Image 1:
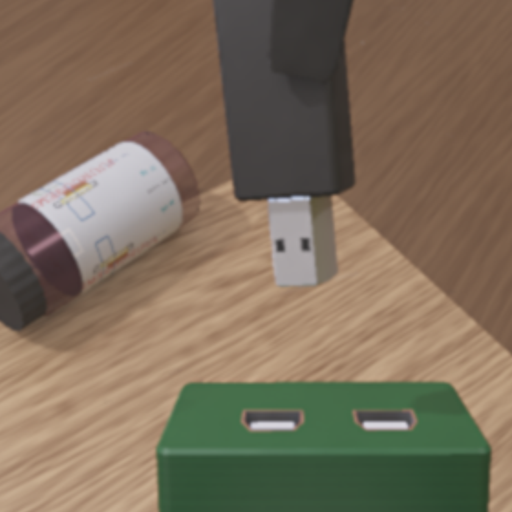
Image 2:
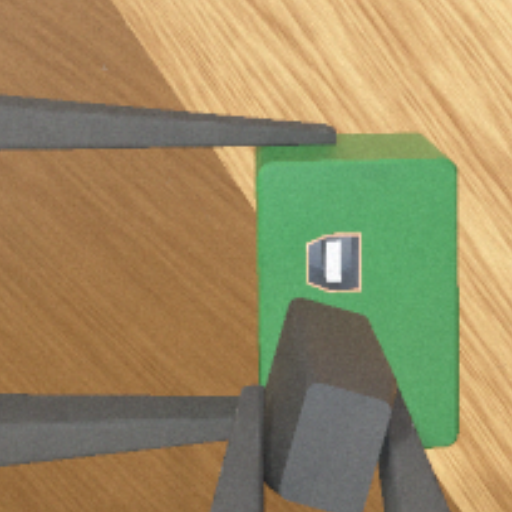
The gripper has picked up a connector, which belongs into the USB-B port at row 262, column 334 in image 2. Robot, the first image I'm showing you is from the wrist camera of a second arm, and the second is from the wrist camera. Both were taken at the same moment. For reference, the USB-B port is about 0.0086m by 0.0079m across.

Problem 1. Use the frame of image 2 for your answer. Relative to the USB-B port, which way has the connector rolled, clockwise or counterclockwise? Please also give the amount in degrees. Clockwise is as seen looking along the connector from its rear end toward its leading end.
17.1° clockwise
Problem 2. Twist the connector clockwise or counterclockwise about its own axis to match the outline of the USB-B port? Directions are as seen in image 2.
Counterclockwise
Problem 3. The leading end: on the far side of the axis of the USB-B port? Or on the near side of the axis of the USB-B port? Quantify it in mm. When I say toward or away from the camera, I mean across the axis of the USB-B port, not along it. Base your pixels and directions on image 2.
3 mm to the far side
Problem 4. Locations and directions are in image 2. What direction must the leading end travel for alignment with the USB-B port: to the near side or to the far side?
Near side
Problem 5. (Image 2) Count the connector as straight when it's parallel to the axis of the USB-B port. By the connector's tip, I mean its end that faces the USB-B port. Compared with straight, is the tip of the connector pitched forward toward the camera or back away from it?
The tip is pitched back away from the camera.
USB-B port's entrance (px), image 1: x=272, y=420
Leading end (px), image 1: x=304, y=280
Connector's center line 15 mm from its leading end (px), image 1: x=294, y=172
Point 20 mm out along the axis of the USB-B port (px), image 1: x=271, y=289
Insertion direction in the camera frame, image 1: [0.00, 0.98, 0.20]
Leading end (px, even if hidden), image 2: x=310, y=339
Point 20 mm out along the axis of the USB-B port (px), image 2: x=346, y=299
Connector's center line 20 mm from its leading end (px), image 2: x=319, y=378
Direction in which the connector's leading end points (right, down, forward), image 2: [-0.03, 0.00, 1.00]
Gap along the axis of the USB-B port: 22 mm
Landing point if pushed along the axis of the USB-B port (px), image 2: x=301, y=293
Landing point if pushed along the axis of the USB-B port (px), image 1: x=304, y=432
